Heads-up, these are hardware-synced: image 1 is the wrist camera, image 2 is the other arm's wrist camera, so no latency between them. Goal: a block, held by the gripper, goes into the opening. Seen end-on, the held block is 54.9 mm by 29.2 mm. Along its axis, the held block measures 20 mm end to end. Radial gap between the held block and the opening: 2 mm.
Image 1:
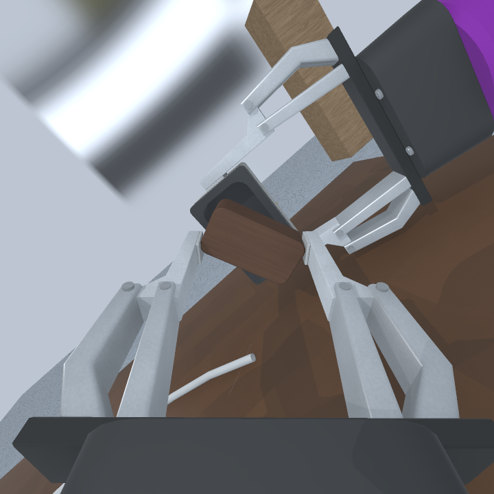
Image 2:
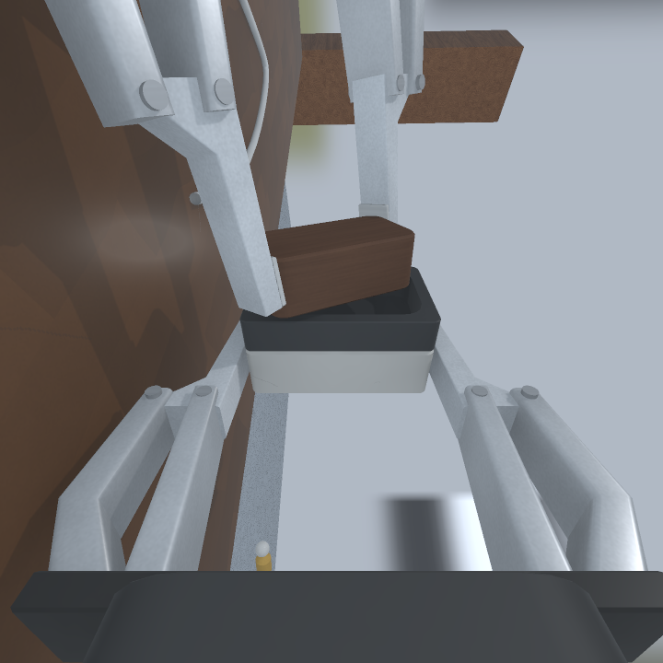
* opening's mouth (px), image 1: (249, 231)
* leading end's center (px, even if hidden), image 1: (253, 234)
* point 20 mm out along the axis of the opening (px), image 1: (249, 243)
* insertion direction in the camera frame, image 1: [0.02, -0.38, 0.92]
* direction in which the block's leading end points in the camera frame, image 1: [0.05, -0.42, 0.90]
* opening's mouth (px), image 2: (339, 290)
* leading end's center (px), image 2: (332, 287)
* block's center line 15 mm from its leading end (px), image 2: (331, 248)
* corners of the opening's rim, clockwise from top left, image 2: (268, 271), (408, 271), (426, 314), (254, 314)
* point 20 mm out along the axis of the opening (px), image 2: (340, 240)
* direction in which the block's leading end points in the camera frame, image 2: [0.01, 0.84, 0.55]
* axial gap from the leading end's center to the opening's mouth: 2 mm
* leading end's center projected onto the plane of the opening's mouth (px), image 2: (332, 291)
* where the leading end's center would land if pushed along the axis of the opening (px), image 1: (253, 234)
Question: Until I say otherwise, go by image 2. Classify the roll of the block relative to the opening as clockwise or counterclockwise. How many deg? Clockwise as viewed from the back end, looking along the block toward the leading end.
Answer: 26.3° counterclockwise
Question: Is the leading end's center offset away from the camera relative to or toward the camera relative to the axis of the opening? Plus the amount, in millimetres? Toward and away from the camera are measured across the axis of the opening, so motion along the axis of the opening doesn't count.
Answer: 1 mm toward
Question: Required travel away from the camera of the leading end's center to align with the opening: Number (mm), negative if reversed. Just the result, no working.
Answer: +1
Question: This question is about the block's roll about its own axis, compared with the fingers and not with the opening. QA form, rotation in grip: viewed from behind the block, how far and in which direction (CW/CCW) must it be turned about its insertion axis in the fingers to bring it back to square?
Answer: 24.6° CCW
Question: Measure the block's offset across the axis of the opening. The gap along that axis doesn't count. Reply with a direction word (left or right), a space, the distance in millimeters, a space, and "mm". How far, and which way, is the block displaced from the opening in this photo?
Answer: left 3 mm
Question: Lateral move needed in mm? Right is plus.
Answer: 3 mm
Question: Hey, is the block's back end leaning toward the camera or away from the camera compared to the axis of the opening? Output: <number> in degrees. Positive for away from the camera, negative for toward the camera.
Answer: +2.8
